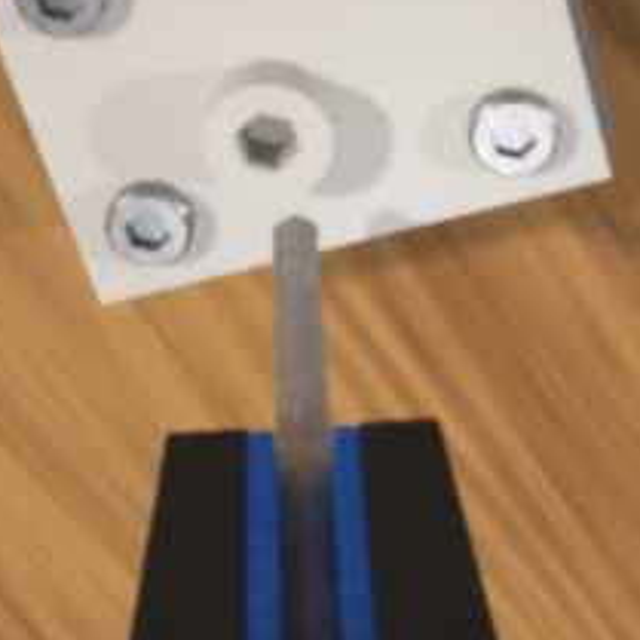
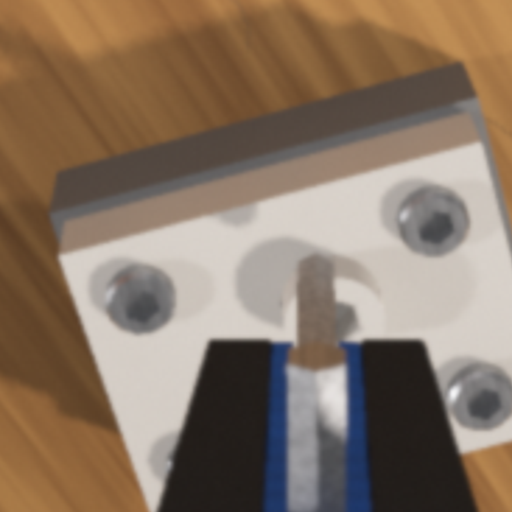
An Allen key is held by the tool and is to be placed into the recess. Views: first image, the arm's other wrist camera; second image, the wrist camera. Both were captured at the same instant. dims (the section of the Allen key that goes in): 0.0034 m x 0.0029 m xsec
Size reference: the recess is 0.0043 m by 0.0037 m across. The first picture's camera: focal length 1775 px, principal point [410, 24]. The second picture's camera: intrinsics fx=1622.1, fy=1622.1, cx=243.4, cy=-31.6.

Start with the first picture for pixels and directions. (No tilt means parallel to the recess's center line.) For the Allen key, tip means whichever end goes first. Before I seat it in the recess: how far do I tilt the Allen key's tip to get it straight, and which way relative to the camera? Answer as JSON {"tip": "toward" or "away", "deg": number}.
{"tip": "away", "deg": 3}

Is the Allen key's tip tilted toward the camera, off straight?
Yes.

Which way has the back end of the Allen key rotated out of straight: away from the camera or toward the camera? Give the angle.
Away from the camera, 3°

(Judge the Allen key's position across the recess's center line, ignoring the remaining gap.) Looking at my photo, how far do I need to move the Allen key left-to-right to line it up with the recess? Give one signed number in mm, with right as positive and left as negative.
-2 mm

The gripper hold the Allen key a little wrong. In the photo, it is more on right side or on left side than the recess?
Right side

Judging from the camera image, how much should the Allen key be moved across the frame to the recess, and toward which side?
2 mm toward the left

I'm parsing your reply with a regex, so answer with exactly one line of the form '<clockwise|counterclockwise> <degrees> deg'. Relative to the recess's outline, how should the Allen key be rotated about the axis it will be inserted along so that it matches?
counterclockwise 15 deg

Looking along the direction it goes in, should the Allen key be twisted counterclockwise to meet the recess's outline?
Yes.

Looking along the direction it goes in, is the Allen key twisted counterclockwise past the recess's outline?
No.

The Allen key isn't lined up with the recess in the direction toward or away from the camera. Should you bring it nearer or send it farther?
Nearer

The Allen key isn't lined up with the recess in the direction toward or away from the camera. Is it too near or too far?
Too far

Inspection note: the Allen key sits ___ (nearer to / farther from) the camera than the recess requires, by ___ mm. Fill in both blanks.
Farther from, 5 mm

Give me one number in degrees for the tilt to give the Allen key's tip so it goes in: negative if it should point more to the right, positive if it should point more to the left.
-4°
